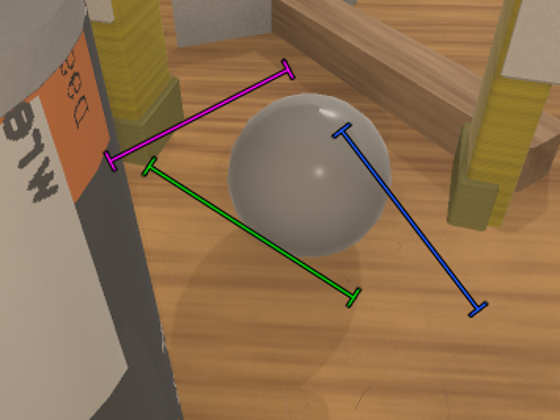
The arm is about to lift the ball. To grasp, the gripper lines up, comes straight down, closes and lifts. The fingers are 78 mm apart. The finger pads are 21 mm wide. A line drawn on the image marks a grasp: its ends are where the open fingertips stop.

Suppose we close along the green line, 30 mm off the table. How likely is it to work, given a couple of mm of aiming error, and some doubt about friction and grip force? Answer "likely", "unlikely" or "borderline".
unlikely
